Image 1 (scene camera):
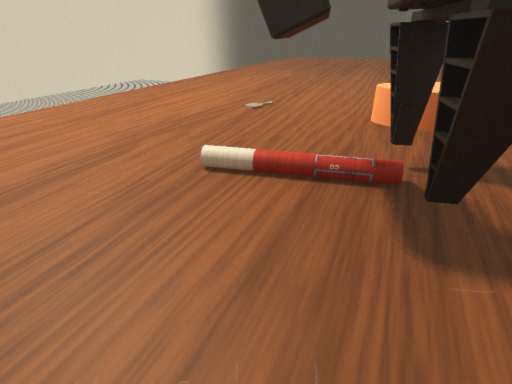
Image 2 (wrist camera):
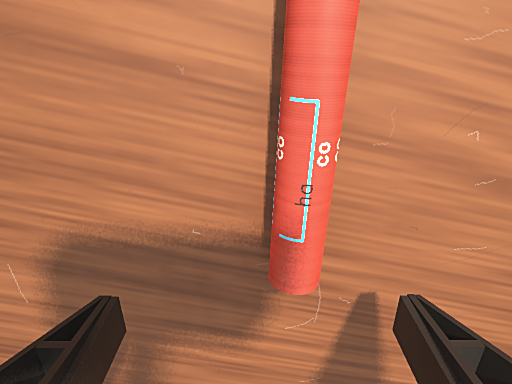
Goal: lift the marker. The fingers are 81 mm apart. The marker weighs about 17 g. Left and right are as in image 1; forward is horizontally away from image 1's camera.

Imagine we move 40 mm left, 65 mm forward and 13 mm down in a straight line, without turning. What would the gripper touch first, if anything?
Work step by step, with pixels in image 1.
Path of the gripper's tip: (416, 166) to (327, 150)
Height above the table: 18 mm to 5 mm
After 63 mm, a finger hits the marker at (353, 173).
Answer: The marker
